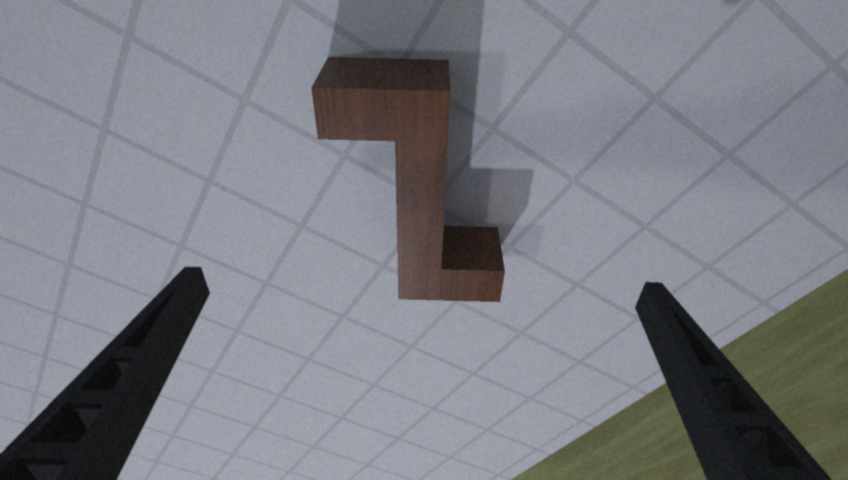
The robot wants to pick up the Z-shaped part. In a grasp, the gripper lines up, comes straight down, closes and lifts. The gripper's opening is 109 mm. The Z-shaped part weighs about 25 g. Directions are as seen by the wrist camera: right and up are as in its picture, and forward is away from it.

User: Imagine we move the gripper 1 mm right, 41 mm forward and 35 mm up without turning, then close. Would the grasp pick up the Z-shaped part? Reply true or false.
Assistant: true

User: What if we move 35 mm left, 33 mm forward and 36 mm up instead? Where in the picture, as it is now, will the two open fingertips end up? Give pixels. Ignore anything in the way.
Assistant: (141, 159) and (484, 170)

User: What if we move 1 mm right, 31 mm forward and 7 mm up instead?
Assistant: (251, 249) and (599, 260)

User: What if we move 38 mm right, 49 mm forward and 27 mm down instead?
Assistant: (374, 345) and (685, 356)

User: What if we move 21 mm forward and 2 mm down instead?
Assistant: (237, 280) and (608, 292)

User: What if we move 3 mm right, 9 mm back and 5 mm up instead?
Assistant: (200, 262) and (669, 278)

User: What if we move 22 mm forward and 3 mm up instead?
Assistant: (238, 262) and (607, 275)

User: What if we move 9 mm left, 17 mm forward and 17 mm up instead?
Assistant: (200, 215) and (582, 228)
